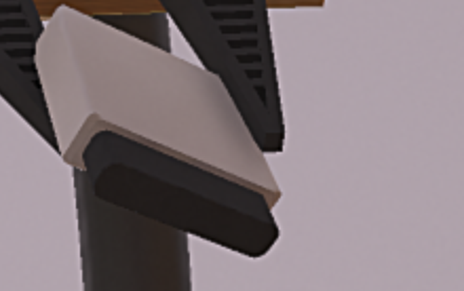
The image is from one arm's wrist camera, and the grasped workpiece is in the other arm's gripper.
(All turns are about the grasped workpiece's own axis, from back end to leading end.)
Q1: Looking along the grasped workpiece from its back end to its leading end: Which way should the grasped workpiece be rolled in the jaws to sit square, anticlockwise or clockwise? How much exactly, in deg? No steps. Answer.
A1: 26° clockwise

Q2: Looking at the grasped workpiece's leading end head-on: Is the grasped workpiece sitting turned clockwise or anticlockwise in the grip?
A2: clockwise

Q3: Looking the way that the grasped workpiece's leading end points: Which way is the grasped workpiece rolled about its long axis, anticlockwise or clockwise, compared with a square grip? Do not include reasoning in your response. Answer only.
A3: anticlockwise

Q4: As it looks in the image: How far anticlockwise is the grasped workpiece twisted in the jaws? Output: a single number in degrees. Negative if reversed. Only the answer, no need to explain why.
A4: -26
